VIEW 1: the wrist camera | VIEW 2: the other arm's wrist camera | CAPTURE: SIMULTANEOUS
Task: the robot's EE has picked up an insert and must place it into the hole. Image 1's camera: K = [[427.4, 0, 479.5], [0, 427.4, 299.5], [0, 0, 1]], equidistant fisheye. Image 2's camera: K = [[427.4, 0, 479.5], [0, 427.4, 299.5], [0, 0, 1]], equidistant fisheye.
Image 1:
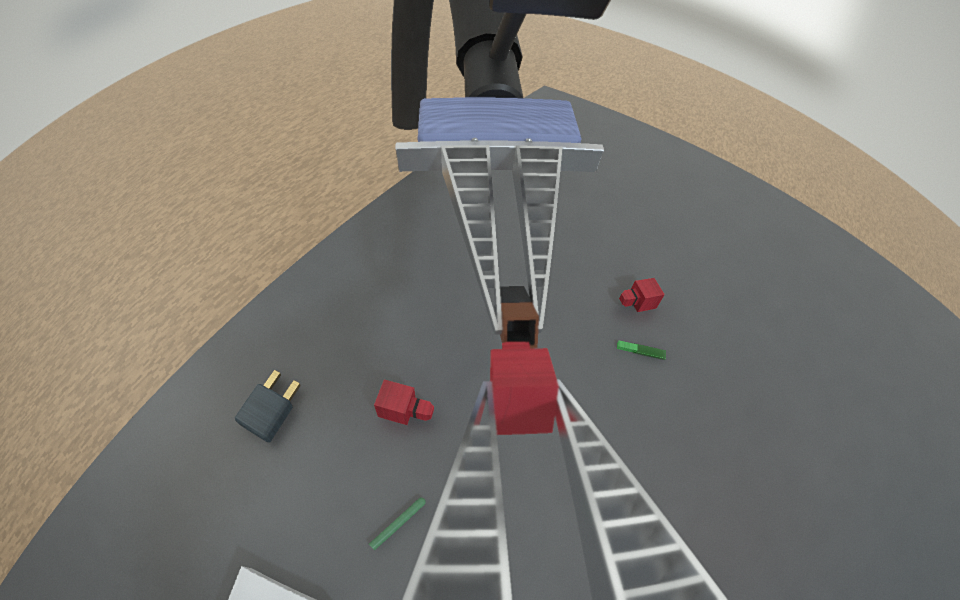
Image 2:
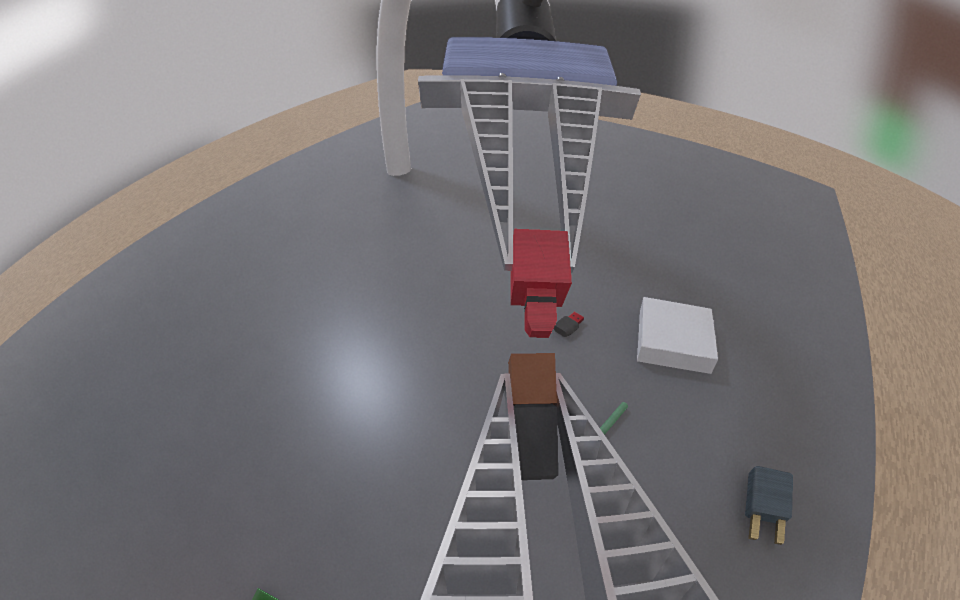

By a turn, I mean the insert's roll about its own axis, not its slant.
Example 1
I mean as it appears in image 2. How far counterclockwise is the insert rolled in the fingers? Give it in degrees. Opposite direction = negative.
0
